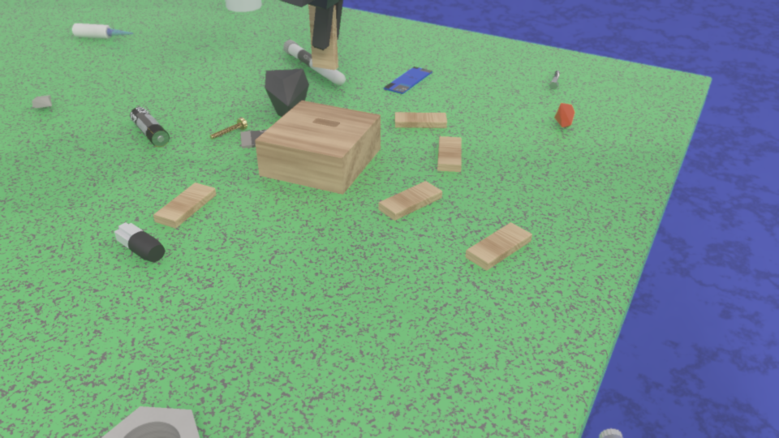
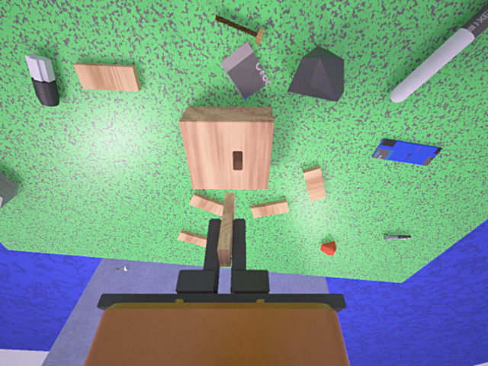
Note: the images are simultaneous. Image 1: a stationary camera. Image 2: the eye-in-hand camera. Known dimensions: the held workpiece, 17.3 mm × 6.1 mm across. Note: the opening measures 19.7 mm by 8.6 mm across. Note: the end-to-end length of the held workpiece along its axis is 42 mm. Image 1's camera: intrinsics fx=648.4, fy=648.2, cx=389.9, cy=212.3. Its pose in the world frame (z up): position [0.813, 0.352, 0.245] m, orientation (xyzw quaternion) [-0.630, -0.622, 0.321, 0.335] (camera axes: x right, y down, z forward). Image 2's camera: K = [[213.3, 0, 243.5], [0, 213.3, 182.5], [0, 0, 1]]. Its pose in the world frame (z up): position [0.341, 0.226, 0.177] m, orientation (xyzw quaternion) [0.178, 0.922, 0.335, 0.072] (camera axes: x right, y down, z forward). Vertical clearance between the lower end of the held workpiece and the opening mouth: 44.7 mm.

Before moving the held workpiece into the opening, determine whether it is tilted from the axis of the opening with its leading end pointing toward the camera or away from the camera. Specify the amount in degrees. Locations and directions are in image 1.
away, 0.7 deg

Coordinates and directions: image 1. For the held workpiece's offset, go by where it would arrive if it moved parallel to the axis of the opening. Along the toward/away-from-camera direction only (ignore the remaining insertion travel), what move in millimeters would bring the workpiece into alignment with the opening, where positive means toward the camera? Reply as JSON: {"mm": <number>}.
{"mm": -4.5}
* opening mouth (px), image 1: [326, 122]
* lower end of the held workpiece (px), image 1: [325, 66]
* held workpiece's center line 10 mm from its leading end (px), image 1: [324, 52]
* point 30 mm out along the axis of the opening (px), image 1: [324, 84]
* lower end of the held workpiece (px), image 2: [230, 201]
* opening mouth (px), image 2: [237, 161]
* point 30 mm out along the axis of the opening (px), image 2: [236, 184]
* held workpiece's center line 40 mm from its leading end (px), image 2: [224, 254]
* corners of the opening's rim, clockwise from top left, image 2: [232, 150], [242, 150], [242, 170], [232, 170]
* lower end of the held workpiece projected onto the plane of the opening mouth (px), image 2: [233, 164]
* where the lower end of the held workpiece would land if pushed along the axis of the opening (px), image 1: [328, 125]

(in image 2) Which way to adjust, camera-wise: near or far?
Near.

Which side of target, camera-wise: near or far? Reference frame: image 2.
Far.
